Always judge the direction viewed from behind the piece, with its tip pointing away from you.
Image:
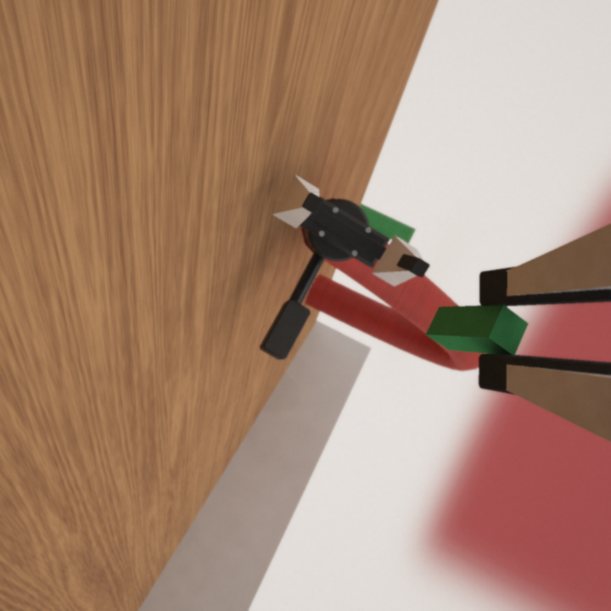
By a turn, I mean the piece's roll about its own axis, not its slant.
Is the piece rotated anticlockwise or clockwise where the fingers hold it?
clockwise

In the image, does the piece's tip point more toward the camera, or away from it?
away
